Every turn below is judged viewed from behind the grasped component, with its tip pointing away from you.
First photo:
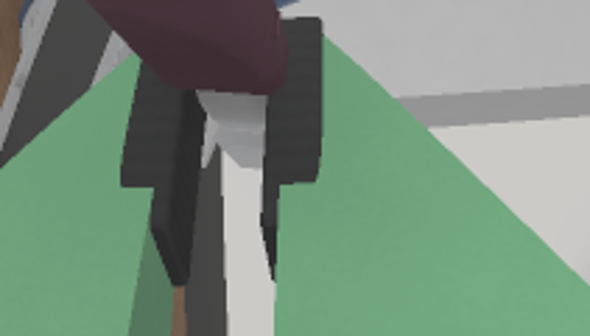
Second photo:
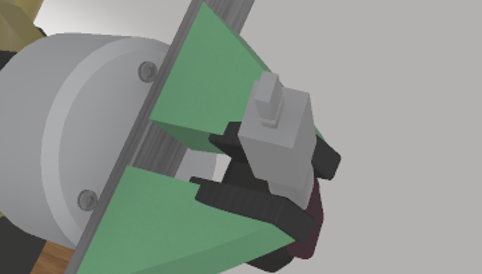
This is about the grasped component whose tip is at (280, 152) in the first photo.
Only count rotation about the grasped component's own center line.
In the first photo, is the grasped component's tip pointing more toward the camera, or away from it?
Away
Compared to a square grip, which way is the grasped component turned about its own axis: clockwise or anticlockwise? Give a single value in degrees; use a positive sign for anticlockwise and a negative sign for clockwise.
-6.6
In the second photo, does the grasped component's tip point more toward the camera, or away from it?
Toward
